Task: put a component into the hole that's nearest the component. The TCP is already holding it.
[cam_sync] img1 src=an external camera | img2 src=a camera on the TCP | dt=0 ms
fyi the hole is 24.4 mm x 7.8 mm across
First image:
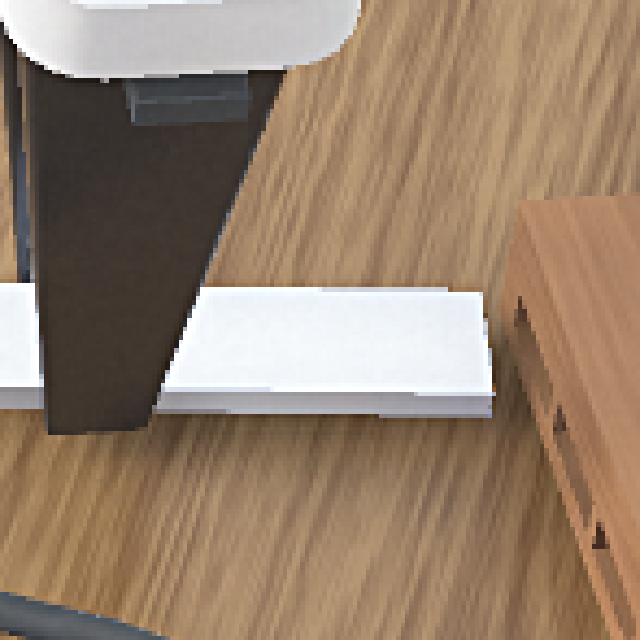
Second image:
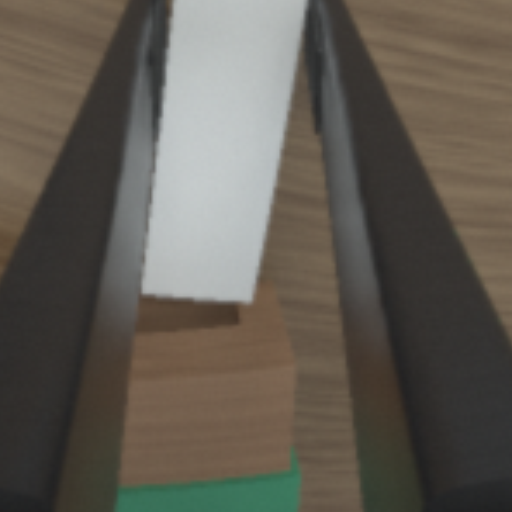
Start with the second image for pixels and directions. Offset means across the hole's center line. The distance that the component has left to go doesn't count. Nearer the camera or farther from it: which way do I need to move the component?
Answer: Nearer the camera.
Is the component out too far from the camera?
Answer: Yes
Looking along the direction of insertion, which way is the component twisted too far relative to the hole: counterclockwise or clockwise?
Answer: clockwise
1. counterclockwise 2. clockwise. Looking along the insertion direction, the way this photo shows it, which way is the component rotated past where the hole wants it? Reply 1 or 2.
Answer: 2
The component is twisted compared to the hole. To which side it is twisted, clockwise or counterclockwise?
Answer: Clockwise
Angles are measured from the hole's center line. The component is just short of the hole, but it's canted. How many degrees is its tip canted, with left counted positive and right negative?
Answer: +7.0°
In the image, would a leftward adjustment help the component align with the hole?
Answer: Yes
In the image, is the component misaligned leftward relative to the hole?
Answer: No
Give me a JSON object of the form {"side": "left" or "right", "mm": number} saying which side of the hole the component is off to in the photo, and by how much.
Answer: {"side": "right", "mm": 3.4}
